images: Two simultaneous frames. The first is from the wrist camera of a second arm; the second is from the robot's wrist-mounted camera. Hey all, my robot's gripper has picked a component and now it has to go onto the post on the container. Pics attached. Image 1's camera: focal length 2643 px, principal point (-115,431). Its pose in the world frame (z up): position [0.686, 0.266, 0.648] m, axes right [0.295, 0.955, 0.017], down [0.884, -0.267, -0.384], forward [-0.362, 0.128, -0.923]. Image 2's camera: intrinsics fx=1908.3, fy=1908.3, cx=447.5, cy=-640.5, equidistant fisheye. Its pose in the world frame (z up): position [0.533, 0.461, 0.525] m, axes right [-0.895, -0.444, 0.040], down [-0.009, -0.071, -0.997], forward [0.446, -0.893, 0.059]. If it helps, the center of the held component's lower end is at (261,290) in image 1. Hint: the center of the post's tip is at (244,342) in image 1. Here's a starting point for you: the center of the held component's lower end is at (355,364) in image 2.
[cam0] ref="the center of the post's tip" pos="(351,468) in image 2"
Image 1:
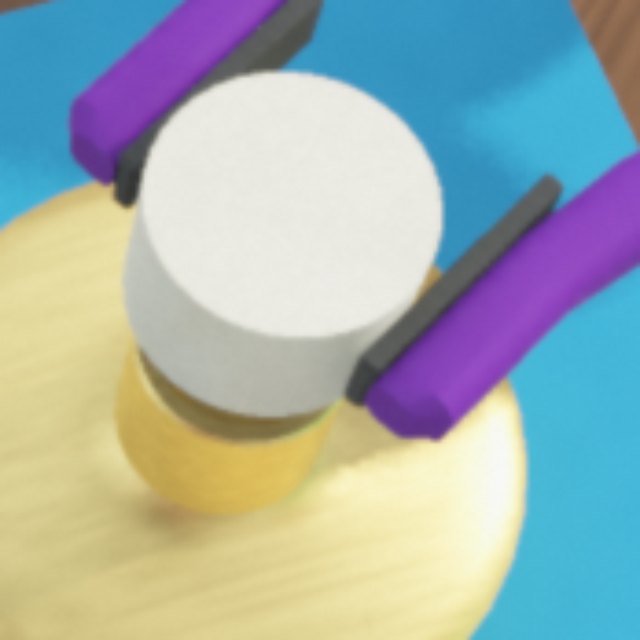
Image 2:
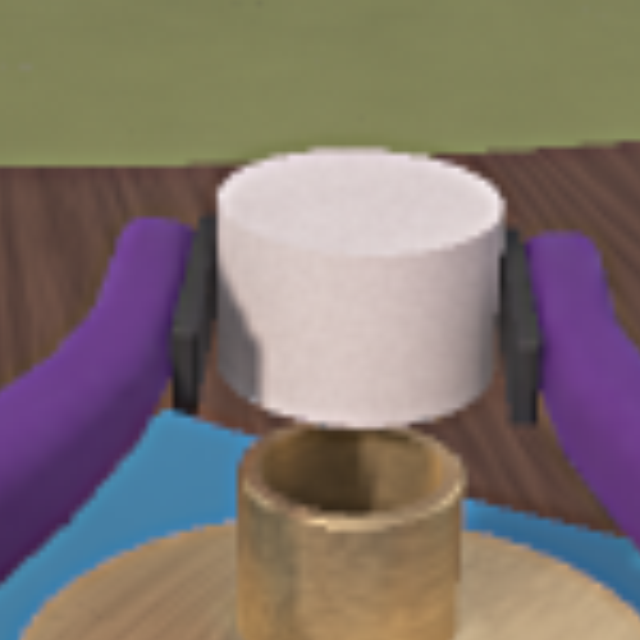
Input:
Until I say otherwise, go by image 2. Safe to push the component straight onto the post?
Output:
Yes. It's lined up and straight, so slide it straight on.
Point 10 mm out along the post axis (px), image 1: (261,293)
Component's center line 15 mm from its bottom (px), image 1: (290,207)
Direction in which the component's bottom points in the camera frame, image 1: [-0.02, 0.39, 0.92]
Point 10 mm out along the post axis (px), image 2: (354,370)
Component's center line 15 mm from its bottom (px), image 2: (360,208)
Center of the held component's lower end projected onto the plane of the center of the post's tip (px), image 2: (352,467)
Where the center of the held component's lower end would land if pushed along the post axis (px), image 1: (243,342)
